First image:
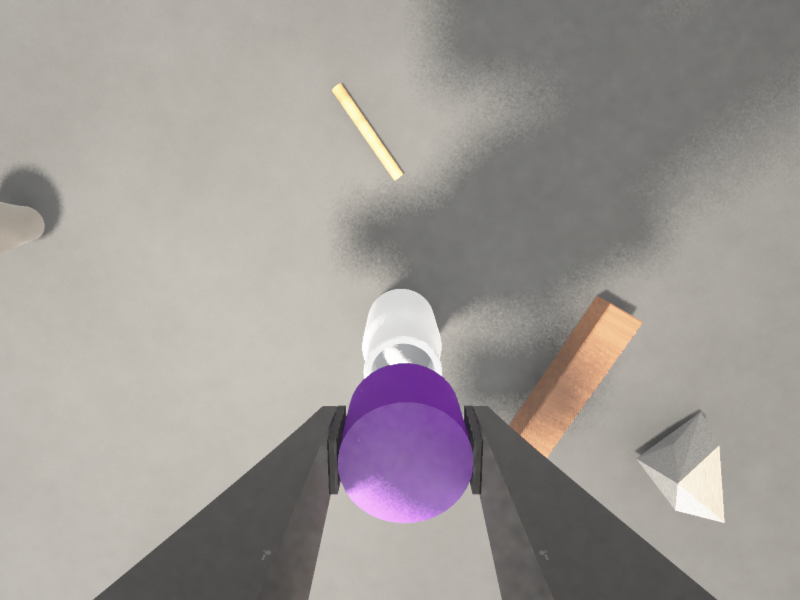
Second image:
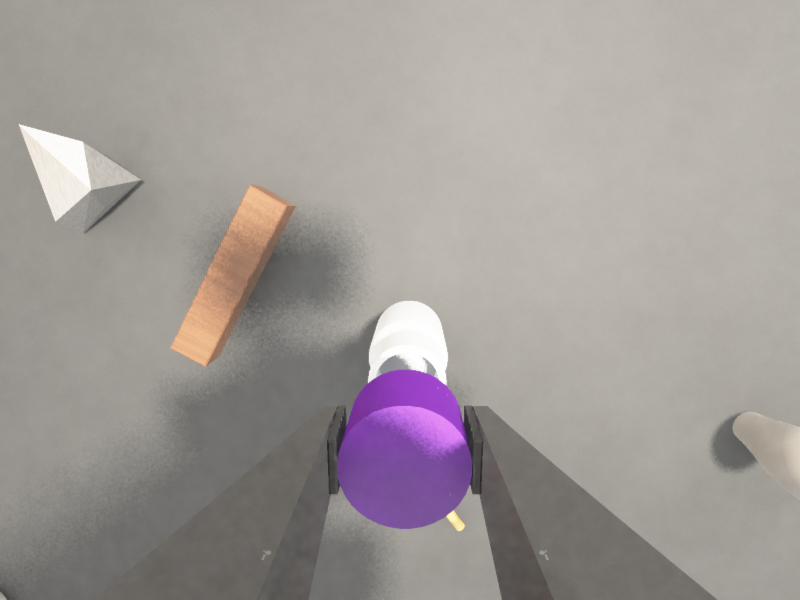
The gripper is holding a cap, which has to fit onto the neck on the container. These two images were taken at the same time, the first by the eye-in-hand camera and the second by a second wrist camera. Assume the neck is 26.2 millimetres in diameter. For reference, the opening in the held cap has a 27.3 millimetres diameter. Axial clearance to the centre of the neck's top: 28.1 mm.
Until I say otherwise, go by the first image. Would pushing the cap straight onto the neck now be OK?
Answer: Yes. It's lined up and straight, so guide it straight on.
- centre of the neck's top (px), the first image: (403, 374)
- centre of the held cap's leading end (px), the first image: (404, 414)
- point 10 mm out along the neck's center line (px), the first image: (403, 386)
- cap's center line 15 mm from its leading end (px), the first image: (405, 444)
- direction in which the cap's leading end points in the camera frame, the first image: [-0.02, -0.23, 0.97]
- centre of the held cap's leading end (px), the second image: (406, 421)
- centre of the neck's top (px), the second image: (407, 383)
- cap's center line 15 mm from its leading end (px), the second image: (405, 449)
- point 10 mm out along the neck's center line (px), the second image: (406, 395)
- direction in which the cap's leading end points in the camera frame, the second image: [0.02, -0.19, 0.98]
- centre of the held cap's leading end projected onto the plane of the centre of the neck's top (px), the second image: (407, 383)
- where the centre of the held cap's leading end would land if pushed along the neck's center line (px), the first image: (402, 374)

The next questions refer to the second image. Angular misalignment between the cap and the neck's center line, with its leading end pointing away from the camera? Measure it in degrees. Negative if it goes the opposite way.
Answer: 0
